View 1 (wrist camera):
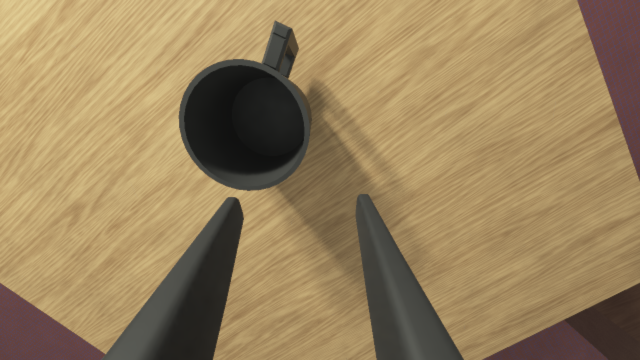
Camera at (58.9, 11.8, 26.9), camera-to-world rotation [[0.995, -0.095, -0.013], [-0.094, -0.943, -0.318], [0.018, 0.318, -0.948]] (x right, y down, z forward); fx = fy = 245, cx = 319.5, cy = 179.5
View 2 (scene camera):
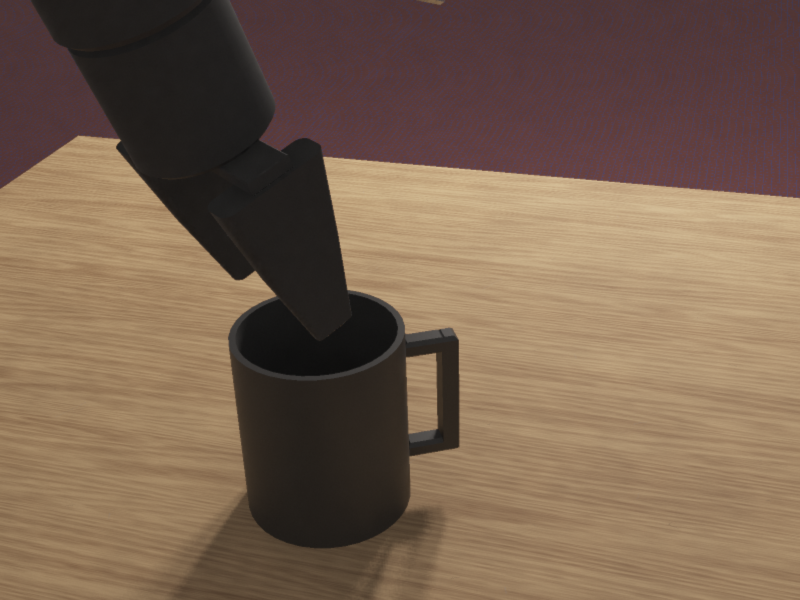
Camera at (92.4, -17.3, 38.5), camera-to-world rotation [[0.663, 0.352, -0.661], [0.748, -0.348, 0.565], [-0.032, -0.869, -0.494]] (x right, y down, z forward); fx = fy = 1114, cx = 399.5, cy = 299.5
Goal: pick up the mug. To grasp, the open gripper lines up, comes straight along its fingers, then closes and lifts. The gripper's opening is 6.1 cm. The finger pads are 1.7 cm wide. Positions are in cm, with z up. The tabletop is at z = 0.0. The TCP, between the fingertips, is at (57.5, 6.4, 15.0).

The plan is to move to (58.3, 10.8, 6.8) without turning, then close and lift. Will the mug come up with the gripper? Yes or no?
Yes
